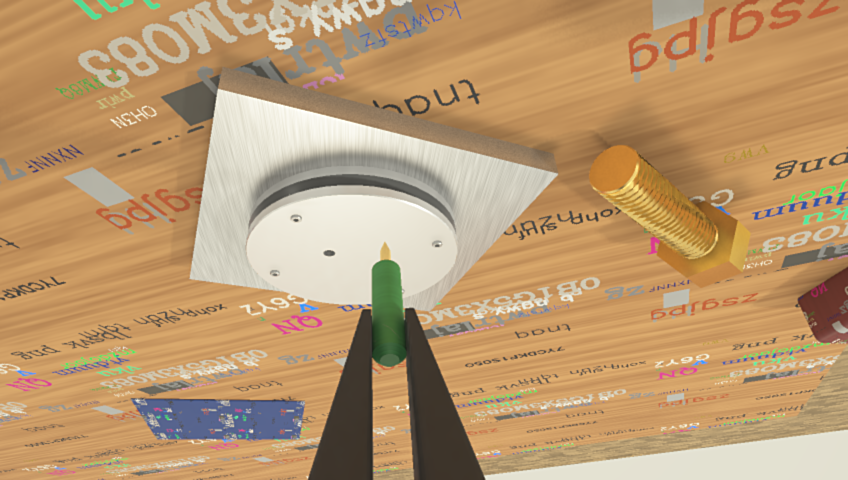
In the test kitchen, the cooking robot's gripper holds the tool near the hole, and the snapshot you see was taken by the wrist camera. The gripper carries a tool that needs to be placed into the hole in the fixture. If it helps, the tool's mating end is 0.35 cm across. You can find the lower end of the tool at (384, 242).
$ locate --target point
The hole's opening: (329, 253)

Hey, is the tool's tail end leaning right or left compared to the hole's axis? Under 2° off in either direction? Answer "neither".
neither
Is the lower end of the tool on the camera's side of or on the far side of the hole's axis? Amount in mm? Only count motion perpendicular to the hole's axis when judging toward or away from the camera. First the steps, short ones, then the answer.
Leading end at (384, 242), hole at (329, 253)
Gap along the axis ≈ 19.8 mm
Pushed straight in, it lands at (383, 194)
Its miss has a component of 59.5 px towards the camera
Scale that way ≈ 1.52 px/mm
Offset = 59.5 / 1.52 = 39.1 mm
Final answer: 39.1 mm to the camera's side
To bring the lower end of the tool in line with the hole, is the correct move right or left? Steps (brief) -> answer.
Leading end at (384, 242), hole at (329, 253)
Gap along the axis ≈ 19.8 mm
Pushed straight in, it lands at (383, 194)
Its miss has a component of 53.4 px right
Scale that way ≈ 2.7 px/mm
Offset = 53.4 / 2.7 = 19.8 mm
Final answer: Left
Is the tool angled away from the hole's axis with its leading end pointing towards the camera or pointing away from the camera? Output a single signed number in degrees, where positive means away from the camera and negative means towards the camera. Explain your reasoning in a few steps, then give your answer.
If it were straight, the tool would be seen about 57° from end-on
It's seen about 37° from end-on
Its tail end leans 57 - 37 = 20° towards the camera, so its leading end points away from the camera
Final answer: 20
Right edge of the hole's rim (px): (335, 253)
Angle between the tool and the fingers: 0°
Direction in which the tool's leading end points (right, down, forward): [-0.07, -0.59, 0.81]
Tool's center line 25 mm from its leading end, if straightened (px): (386, 311)
